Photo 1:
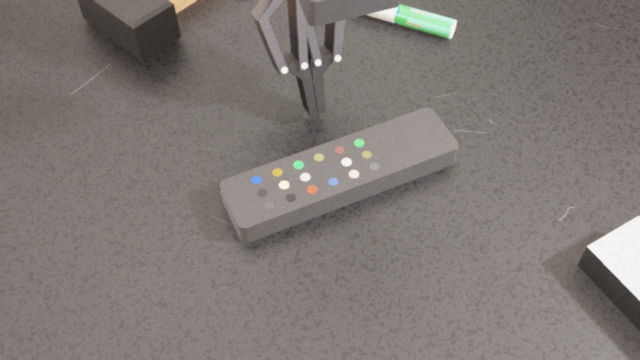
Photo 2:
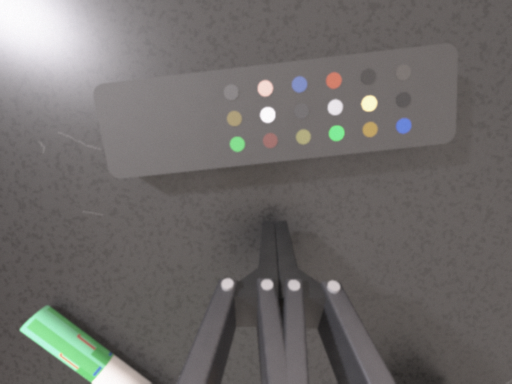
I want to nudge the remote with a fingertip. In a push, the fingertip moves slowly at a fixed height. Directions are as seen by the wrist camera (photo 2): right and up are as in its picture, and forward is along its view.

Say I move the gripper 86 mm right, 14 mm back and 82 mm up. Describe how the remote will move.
It slides, and turns counterclockwise by about 20° (seen from above).

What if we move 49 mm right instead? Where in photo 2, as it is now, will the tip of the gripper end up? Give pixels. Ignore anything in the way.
(362, 236)

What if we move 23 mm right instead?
(316, 236)

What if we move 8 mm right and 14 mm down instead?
(287, 260)

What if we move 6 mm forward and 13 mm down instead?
(272, 257)
